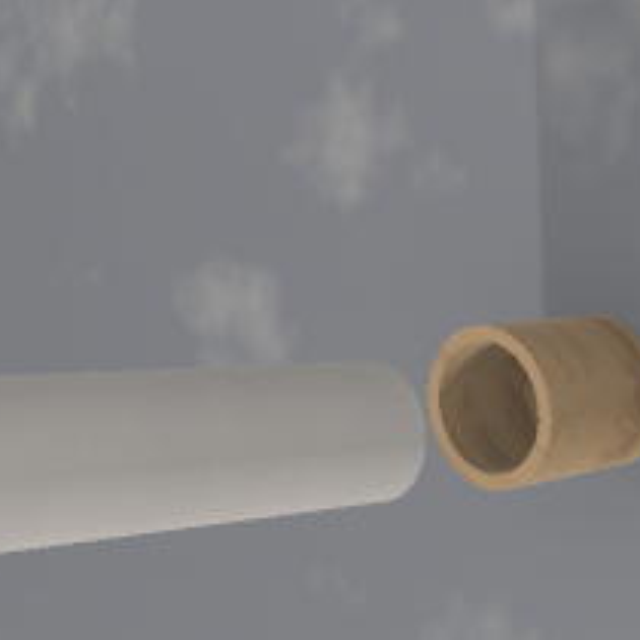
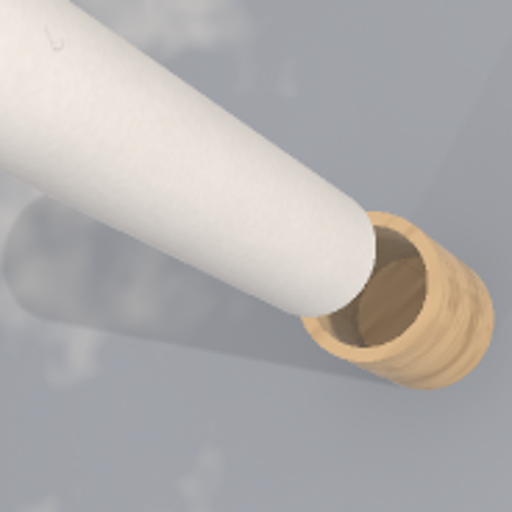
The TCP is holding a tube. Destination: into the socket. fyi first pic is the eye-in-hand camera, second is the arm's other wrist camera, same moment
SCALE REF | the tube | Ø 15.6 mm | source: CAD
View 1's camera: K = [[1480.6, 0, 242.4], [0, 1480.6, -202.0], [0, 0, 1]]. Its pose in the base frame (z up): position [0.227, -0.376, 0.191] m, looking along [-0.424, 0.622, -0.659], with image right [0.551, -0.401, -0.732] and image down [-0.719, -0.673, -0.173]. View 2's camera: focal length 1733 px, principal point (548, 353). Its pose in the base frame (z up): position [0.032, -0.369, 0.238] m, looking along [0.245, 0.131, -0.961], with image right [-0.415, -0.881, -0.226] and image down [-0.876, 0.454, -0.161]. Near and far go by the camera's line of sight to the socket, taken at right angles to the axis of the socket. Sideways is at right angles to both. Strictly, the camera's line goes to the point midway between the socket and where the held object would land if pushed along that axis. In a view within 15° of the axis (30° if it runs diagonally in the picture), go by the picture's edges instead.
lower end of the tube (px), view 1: (375, 430)
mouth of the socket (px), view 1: (487, 406)
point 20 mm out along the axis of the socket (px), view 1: (384, 422)
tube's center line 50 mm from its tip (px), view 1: (39, 459)
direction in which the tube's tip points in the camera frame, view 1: [0.72, 0.22, 0.65]
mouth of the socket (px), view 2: (368, 286)
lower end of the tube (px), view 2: (314, 252)
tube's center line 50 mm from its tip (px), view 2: (97, 124)
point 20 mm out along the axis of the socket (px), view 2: (313, 253)
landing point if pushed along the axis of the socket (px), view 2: (372, 288)
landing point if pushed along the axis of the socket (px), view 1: (486, 412)

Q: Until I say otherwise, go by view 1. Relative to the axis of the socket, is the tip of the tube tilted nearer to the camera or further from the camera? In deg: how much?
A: further, 1°

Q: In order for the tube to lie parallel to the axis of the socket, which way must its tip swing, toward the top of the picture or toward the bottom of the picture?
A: up

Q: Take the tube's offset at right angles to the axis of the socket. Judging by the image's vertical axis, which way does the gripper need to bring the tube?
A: Up

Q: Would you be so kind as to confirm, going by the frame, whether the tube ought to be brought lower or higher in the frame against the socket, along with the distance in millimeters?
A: Higher, 1 mm

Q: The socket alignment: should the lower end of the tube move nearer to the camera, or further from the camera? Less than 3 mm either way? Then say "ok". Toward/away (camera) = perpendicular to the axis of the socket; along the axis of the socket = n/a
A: ok

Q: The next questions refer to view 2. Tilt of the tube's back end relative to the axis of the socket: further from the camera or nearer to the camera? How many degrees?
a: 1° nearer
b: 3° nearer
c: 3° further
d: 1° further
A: c
